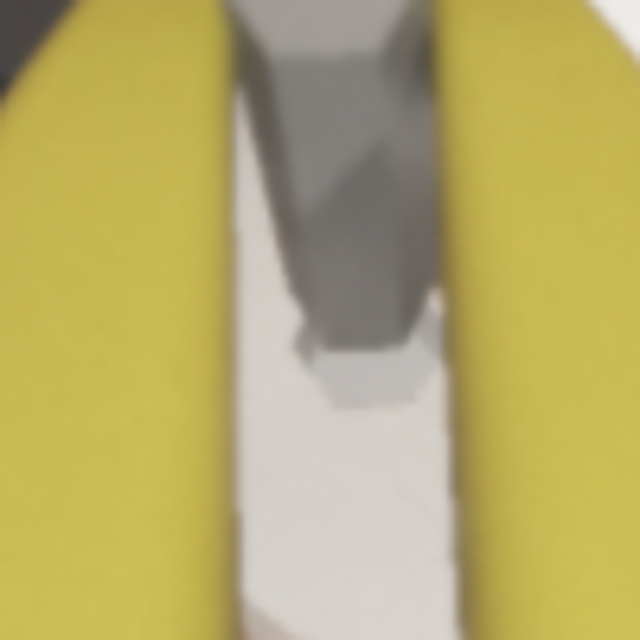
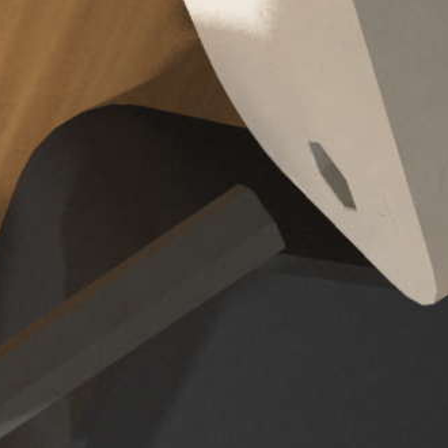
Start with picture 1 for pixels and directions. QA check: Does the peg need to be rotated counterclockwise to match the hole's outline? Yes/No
Yes
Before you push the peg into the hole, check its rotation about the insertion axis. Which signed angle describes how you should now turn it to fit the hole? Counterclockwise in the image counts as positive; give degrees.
+3°
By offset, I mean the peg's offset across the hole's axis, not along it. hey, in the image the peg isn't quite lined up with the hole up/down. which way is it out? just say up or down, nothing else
up
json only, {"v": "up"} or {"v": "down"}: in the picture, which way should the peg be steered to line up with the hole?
{"v": "down"}
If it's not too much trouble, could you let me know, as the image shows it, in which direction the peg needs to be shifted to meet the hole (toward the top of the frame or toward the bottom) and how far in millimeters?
Toward the bottom of the frame, 0.9 mm
